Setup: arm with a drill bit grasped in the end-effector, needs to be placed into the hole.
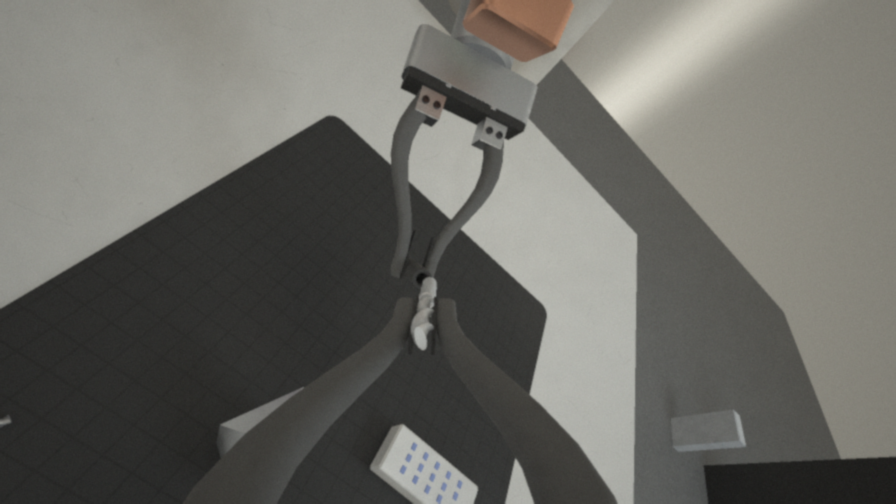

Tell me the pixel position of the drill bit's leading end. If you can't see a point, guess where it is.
x=429, y=283
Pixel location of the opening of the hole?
x=422, y=279
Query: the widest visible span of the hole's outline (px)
13
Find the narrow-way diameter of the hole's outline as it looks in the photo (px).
12
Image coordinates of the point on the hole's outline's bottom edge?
x=422, y=285
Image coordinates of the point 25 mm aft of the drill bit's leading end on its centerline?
x=427, y=294
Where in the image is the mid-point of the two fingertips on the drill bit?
x=426, y=303
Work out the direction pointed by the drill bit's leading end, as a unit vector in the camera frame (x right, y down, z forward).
[0.00, -0.12, 0.99]
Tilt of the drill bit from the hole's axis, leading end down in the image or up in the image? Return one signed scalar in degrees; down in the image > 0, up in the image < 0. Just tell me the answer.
2.8
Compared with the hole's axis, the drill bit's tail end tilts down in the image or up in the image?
up
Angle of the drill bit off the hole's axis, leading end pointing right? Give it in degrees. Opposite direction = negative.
16.5
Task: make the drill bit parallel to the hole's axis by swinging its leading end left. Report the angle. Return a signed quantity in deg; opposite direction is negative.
16.5
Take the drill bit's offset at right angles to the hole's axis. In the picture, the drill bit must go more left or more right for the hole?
More right
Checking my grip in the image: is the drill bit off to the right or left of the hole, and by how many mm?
Left, 2.2 mm
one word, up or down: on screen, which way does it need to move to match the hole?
down
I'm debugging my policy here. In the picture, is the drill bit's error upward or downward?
Upward
